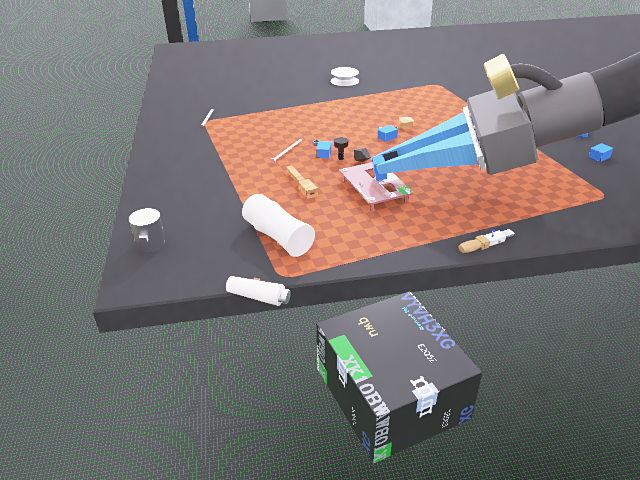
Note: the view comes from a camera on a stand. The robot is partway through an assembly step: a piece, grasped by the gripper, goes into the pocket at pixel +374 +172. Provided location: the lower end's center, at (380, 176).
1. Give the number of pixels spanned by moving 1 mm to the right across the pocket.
0.8

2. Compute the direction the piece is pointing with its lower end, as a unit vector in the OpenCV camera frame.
[0.19, 0.74, 0.64]

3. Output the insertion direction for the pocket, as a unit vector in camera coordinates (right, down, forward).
[0.01, 0.81, 0.59]

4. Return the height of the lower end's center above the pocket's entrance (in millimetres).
4.0 mm

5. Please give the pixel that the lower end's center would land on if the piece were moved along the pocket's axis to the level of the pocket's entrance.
(380, 179)

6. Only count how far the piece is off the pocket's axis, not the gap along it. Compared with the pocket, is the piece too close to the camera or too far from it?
Too close

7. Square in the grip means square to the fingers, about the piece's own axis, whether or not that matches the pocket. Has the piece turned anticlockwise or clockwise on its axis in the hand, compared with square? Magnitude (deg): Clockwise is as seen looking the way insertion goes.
Unclear from this view: probably between 11° clockwise and 22° anticlockwise. A closer look or another angle would help.

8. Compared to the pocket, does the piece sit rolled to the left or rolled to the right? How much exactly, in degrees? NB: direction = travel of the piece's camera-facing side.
Can't tell exactly from this view: somewhere between 38° left and 5° left. I'd look again from closer, or from another side.

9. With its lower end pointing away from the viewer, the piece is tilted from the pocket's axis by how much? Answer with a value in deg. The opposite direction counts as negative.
+6
